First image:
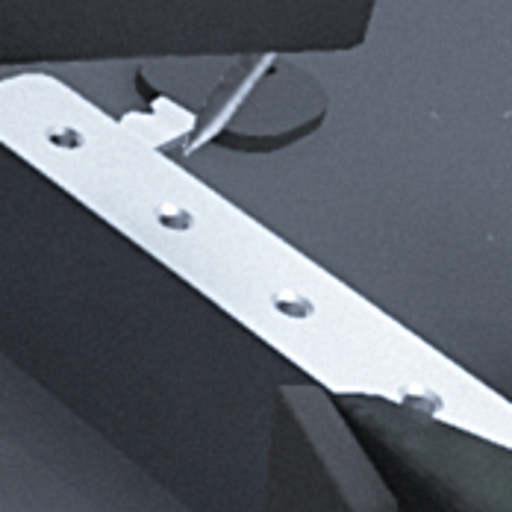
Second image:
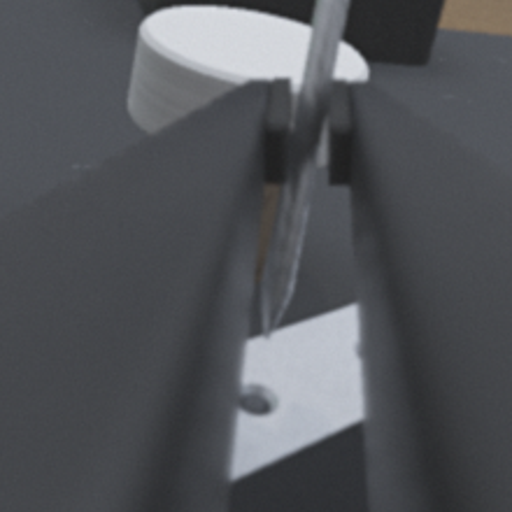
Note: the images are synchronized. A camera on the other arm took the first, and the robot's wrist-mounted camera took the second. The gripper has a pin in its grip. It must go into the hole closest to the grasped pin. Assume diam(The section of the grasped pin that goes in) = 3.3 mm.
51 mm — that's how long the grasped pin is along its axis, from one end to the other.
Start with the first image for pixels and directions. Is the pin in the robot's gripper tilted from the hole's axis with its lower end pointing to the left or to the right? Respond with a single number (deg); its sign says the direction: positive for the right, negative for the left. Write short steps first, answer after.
Lower end at [183, 153]
10 mm back along its center line: [235, 87]
If it were straight, that would be at [206, 78]
The difference has a component of 29.7 px to the right
At about 9.08 px/mm, that's 29.7 / 9.08 = 3.3 mm
Its rear end leans asin(3.3 / 10) = 19° that way, so its lower end points to the left
=> -19
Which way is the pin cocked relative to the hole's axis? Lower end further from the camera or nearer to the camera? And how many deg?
Nearer, 6°
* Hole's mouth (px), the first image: [173, 217]
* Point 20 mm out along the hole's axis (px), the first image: [219, 70]
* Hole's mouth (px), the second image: [256, 399]
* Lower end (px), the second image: [266, 338]
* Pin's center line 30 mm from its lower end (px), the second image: [321, 57]
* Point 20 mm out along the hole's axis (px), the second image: [294, 239]
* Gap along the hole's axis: 8.5 mm
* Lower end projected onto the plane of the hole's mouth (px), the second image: [250, 405]
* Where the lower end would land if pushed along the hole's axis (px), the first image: [164, 214]
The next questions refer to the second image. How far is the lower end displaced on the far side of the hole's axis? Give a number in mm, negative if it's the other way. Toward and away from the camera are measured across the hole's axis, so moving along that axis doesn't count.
-1.1
